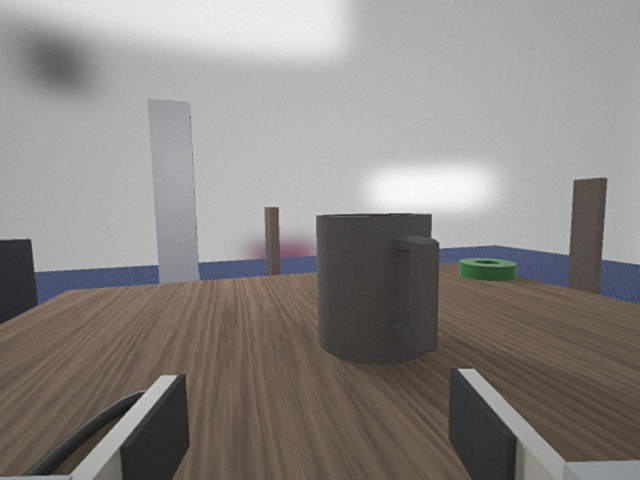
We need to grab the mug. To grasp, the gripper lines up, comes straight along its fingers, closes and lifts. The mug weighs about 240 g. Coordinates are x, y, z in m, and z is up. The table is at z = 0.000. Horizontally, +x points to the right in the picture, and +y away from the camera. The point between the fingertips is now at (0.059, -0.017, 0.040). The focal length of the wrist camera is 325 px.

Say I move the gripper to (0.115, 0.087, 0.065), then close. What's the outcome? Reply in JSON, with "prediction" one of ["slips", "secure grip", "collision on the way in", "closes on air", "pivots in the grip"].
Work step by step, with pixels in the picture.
Open fingertips: (346, 262) and (473, 260)
Their height above the table: 0.065 m
Way in: clear.
The fingers overlap it by 0.026 m from their tips.
Width at the pads: 0.018 m
Once gripped, the pads press on it head-on.
Weight: about 240 g
Center of mass: (376, 288)
The pads can hold that.
Answer: {"prediction": "secure grip"}

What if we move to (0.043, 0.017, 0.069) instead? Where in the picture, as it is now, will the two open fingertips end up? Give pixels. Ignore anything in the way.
(178, 286) and (376, 282)

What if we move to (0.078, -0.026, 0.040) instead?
(241, 430) and (528, 423)

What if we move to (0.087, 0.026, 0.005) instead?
(295, 422) and (472, 418)

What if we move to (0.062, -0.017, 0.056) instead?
(193, 357) and (457, 351)

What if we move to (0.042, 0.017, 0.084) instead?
(174, 248) and (373, 245)

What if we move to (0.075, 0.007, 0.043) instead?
(256, 361) and (465, 356)
